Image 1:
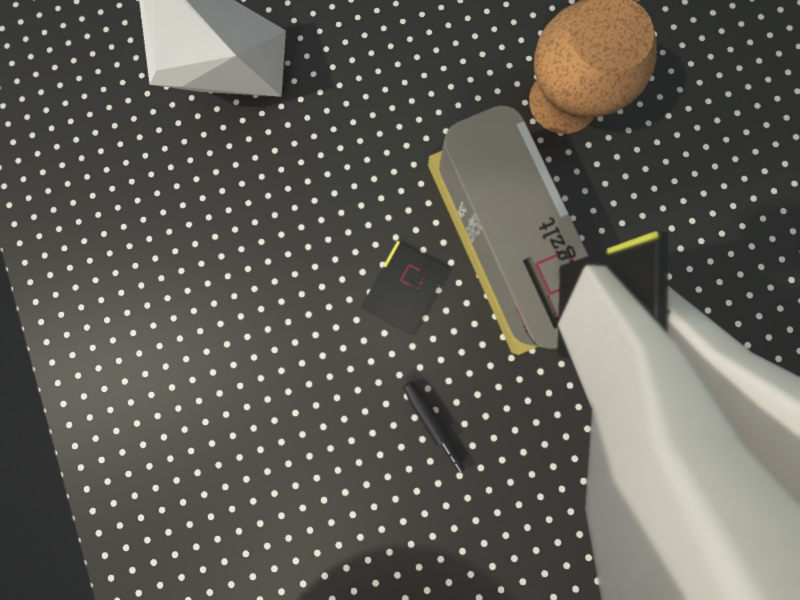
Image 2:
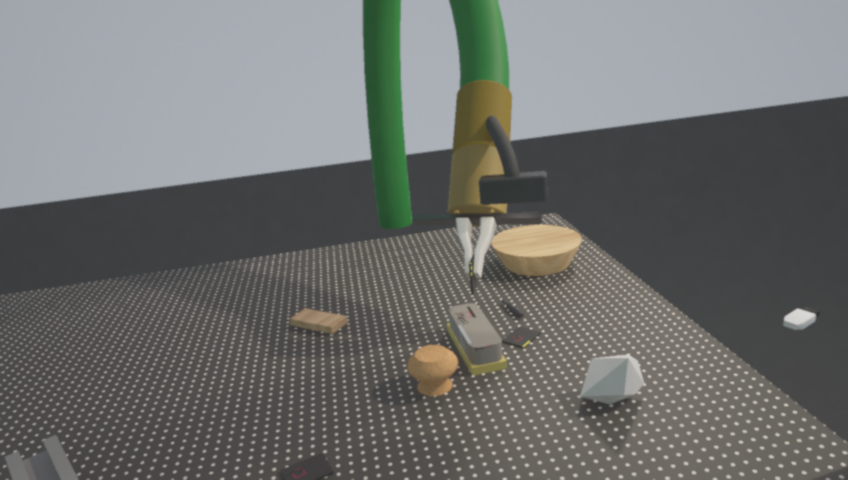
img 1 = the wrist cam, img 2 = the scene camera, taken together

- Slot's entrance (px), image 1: (542, 292)
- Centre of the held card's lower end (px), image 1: (562, 310)
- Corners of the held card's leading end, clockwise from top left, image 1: (559, 266), (567, 266), (564, 356), (556, 355)
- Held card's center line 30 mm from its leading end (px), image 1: (652, 304)
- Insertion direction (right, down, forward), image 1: [0.02, 0.07, 1.00]
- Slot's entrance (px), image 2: (471, 311)
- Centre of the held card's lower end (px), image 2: (474, 289)
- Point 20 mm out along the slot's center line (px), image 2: (469, 292)
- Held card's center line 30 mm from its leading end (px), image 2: (472, 260)
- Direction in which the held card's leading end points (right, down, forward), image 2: [0.10, 0.93, 0.34]
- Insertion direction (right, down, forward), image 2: [0.10, 0.94, 0.34]
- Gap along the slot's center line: 20.0 mm
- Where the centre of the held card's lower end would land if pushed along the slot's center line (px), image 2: (476, 308)
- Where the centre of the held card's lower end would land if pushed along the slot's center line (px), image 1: (531, 312)
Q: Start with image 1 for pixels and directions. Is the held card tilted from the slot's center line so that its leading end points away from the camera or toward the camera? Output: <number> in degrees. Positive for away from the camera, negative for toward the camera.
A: 0
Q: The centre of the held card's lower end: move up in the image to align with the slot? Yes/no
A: Yes
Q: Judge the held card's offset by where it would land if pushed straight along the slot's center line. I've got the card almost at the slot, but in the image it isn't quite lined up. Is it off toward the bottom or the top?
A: bottom
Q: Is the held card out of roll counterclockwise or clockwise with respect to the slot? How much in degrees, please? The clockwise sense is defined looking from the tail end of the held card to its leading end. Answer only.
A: Clockwise, 27°
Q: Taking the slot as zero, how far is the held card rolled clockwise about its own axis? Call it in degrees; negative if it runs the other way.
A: 27
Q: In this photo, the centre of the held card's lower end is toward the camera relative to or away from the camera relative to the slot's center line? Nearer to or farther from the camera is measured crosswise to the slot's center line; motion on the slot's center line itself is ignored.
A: Toward
